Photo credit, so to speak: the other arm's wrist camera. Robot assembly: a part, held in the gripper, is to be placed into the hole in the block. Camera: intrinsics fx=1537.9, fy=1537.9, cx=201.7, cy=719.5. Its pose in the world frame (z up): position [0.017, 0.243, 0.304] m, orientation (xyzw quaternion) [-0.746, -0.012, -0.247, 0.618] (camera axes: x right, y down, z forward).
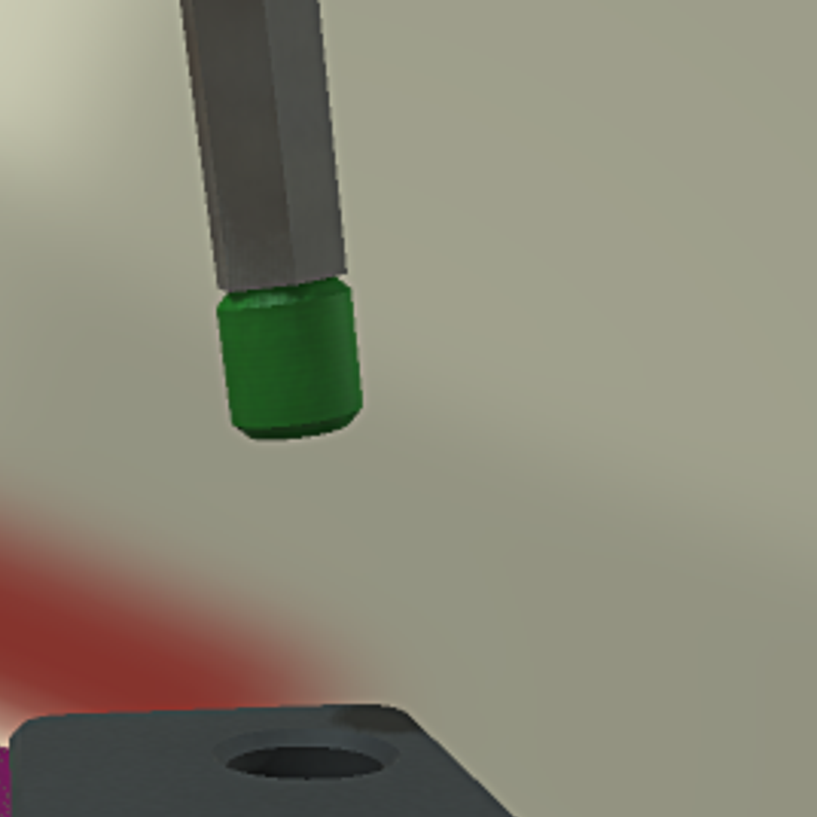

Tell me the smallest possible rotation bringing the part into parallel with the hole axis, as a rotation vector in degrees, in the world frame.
[-2, 9, -1]

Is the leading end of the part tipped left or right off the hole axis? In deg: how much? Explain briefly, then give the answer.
Leading end at [298, 429]
20 mm back along its center line: [259, 94]
If it were straight, that would be at [302, 94]
The difference has a component of 42.2 px left
At about 16.69 px/mm, that's 42.2 / 16.69 = 2.5 mm
Its back end leans asin(2.5 / 20) = 7° that way, so its leading end points right
Answer: 7 deg right

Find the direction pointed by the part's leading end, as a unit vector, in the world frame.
[0.54, 0.05, -0.84]

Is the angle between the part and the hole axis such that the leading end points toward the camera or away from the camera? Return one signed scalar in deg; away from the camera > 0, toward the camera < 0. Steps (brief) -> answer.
If it were straight, the part would be seen about 86° from end-on
It's seen about 81° from end-on
Its back end leans 86 - 81 = 5° toward the camera, so its leading end points away from the camera
Answer: 5

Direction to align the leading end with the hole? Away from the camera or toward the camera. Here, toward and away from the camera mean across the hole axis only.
Toward

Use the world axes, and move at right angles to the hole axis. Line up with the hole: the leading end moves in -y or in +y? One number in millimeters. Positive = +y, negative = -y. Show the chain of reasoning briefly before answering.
Move right ≈ 0.6 mm, along [0.86, -0.35, 0.38]
Move away from the camera ≈ -2.3 mm, along [0.32, 0.94, 0.14]
y: 0.6 × -0.35 + -2.3 × 0.94 = -2.4 mm
Answer: -2.4

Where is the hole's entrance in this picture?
[305, 752]

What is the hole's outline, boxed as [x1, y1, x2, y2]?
[226, 732, 384, 775]

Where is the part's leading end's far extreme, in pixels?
[298, 421]

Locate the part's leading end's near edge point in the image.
[299, 438]

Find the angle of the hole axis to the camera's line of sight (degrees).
74

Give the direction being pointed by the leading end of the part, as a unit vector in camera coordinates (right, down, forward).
[0.14, 0.93, 0.33]

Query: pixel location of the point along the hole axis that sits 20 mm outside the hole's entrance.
[308, 443]

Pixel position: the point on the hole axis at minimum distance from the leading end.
[308, 432]

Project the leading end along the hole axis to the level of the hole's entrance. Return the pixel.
[295, 743]
